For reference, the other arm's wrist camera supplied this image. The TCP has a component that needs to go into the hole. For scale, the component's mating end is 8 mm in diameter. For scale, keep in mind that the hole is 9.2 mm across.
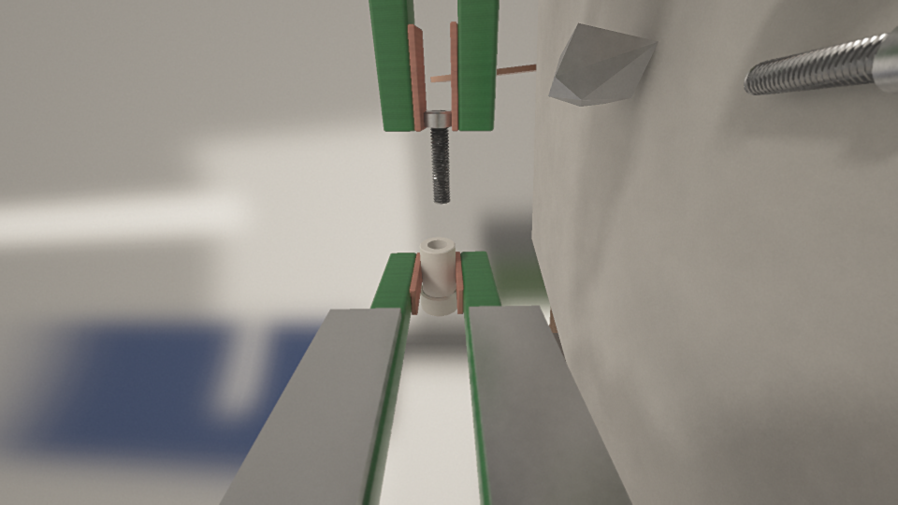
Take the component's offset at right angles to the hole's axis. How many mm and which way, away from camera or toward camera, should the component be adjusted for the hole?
10.3 mm toward the camera.
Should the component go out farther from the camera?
No
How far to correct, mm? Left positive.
2.9 mm
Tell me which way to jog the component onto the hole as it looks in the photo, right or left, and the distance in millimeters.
Left, 2.9 millimeters
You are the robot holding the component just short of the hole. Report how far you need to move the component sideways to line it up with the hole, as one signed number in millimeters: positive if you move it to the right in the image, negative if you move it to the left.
-2.9 mm
